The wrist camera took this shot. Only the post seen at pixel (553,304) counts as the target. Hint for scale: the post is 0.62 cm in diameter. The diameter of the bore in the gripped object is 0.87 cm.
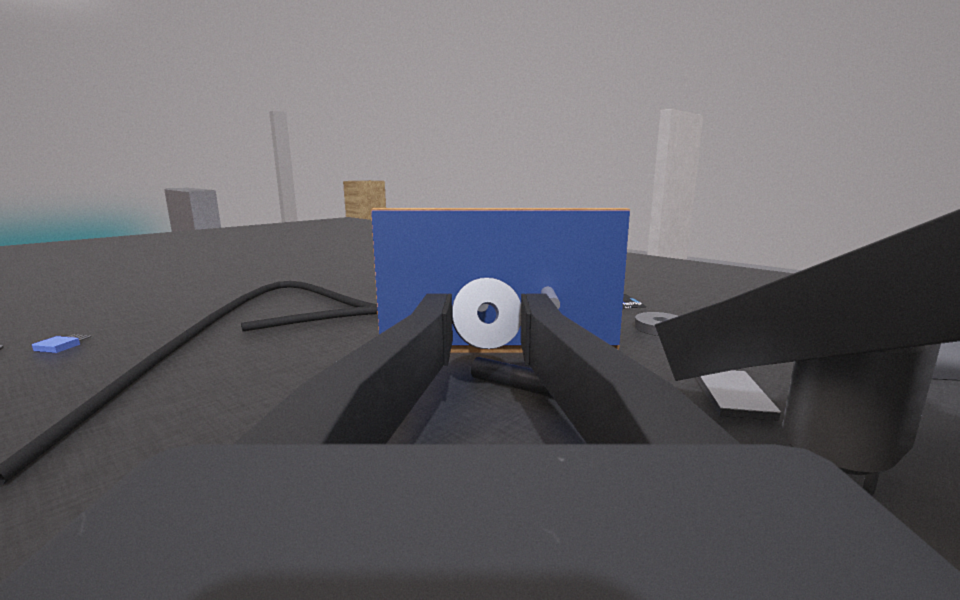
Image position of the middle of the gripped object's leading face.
(485, 314)

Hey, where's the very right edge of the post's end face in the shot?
(560, 302)

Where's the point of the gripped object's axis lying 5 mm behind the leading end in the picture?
(487, 313)

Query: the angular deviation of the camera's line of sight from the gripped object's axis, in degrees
13°

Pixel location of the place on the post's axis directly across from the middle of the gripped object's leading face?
(558, 316)

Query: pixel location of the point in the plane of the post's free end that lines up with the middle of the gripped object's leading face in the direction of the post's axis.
(485, 302)

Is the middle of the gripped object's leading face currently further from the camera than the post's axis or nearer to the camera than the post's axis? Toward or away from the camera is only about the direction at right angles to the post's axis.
Nearer

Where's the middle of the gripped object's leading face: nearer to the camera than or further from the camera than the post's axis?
Nearer

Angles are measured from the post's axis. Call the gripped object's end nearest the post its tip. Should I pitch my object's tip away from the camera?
No.

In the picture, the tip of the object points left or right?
left
